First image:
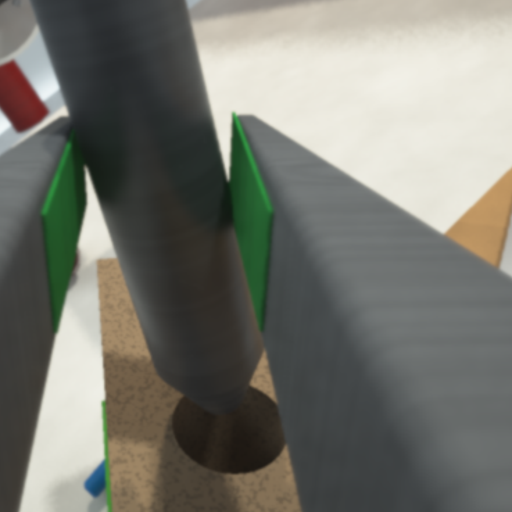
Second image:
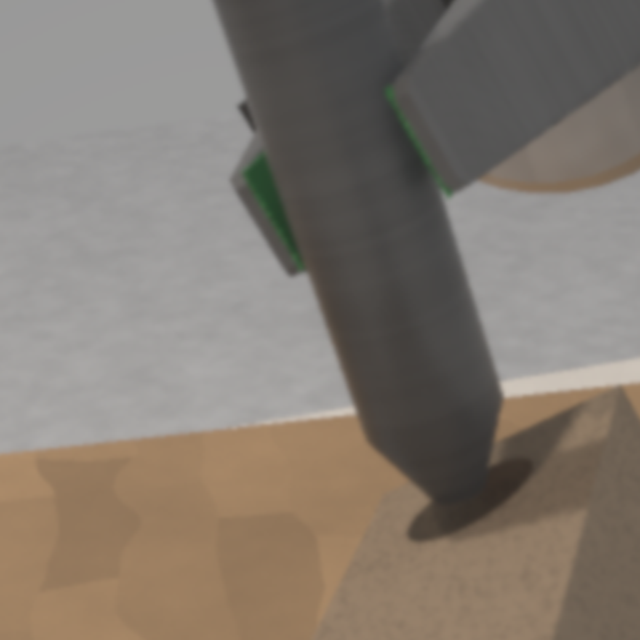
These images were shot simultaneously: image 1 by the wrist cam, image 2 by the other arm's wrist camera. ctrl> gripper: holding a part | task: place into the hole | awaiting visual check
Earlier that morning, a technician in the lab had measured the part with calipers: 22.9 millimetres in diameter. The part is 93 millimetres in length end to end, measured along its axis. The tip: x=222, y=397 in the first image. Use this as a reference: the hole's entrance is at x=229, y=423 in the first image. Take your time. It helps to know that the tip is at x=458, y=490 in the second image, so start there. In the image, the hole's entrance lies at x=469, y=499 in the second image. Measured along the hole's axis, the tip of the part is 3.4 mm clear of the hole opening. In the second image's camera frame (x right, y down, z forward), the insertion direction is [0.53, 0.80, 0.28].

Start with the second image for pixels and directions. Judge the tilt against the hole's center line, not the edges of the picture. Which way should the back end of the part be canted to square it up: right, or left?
It should be canted left.
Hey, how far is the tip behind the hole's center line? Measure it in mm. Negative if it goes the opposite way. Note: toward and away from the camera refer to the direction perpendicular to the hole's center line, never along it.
-3.8
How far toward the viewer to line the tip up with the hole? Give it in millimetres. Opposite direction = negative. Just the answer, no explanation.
-3.8
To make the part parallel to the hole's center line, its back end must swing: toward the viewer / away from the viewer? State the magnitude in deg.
Away, 7°
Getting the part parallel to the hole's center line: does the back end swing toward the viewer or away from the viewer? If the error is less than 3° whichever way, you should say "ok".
Away
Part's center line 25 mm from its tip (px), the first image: x=195, y=302
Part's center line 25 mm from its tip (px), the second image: x=412, y=350
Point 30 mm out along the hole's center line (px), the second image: x=374, y=345
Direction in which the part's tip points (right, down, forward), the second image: [0.32, 0.85, 0.42]
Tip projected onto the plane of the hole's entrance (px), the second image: x=469, y=508
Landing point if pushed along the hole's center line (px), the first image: x=221, y=409
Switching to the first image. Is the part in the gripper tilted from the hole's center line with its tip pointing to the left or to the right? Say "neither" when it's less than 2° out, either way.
Right
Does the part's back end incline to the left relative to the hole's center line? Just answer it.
Yes
